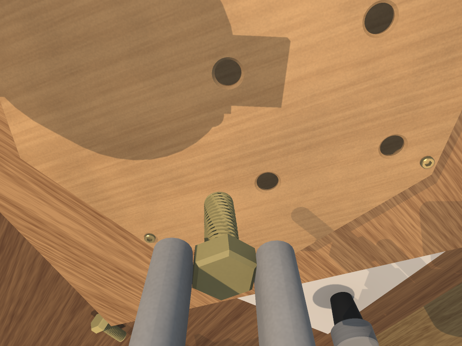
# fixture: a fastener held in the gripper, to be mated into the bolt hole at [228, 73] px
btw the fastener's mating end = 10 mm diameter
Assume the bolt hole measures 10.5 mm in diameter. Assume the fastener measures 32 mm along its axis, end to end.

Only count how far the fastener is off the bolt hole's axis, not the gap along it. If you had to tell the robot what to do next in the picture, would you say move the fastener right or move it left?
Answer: I'd say move it right.
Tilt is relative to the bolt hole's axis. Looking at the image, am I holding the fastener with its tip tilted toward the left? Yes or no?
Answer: Yes
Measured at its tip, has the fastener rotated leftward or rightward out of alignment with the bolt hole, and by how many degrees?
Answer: Leftward, 4°
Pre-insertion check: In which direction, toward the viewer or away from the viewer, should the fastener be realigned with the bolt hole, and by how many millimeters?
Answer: Toward the viewer, 29.9 mm
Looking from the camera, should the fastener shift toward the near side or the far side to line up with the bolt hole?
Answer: Near side
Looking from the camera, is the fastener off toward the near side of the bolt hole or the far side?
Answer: Far side
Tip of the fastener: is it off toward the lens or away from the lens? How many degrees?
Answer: Away from the lens, 3°
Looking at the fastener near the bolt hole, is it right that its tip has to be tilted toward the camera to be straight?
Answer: Yes
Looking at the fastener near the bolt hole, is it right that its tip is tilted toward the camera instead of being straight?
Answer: No
